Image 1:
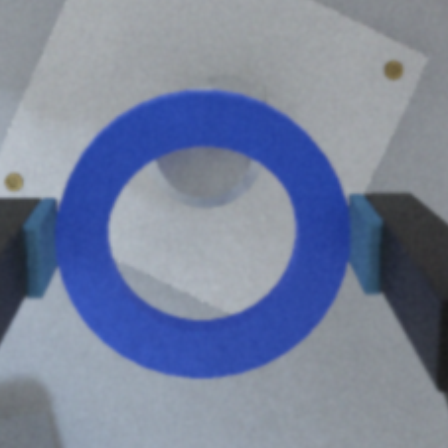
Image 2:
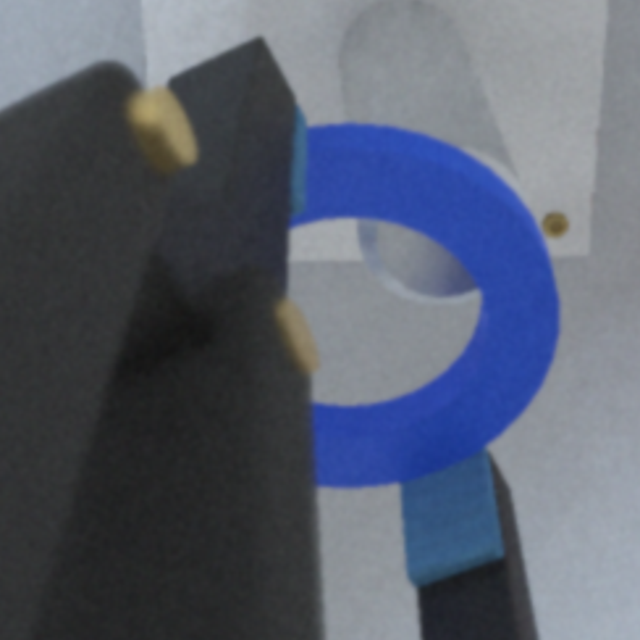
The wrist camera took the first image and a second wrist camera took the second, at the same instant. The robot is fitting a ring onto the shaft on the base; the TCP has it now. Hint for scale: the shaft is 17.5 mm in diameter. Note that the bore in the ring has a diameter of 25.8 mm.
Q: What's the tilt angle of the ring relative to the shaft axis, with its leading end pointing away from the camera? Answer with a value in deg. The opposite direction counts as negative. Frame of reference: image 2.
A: -7
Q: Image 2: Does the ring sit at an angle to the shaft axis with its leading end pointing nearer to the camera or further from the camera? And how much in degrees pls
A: 7° nearer
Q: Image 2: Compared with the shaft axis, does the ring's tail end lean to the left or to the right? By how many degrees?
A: 3° left
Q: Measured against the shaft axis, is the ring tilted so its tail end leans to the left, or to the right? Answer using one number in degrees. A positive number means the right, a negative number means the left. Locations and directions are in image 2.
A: -3
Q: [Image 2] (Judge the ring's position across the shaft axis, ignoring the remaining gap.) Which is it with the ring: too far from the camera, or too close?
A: Too far from the camera, 3 mm.
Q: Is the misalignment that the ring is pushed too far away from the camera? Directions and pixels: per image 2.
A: Yes
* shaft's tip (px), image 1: (203, 149)
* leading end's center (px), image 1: (202, 232)
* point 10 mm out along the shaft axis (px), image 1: (197, 157)
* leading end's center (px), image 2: (348, 303)
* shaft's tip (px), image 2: (446, 235)
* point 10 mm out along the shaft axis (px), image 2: (458, 282)
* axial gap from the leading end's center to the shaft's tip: 5 mm
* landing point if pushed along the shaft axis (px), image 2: (346, 281)
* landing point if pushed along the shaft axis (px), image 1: (204, 226)
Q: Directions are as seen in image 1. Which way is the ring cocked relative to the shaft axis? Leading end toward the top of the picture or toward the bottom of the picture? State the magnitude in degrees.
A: 5° up
